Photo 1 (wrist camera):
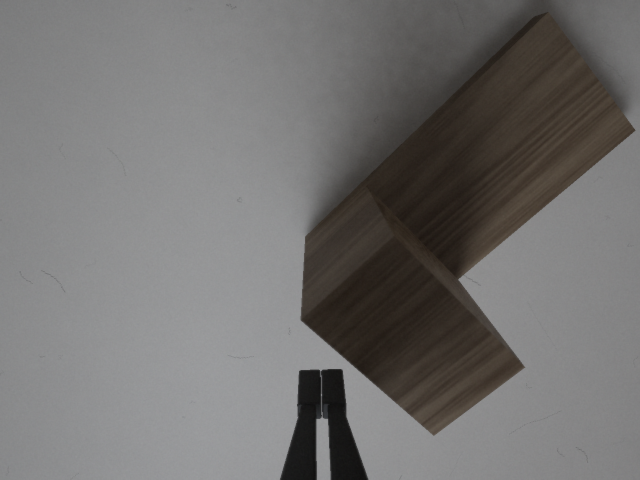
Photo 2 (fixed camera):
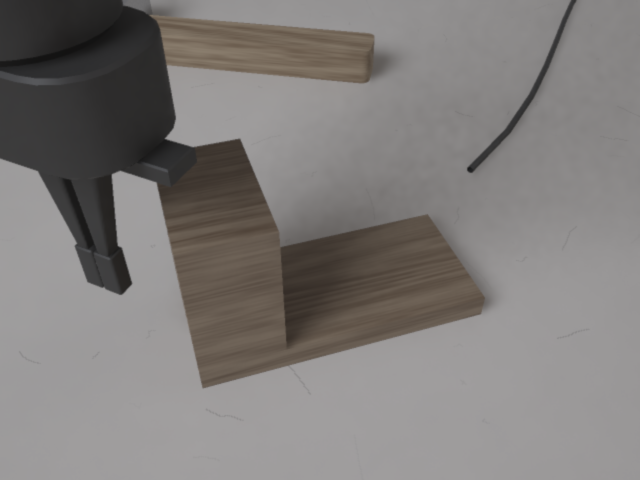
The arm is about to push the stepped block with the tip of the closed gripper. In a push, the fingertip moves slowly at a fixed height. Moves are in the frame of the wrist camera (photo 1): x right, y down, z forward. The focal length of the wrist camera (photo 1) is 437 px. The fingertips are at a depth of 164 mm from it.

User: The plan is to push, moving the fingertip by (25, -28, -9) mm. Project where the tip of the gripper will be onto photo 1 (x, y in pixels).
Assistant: (391, 304)

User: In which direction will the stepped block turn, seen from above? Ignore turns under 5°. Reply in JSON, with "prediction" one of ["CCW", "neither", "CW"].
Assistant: {"prediction": "neither"}
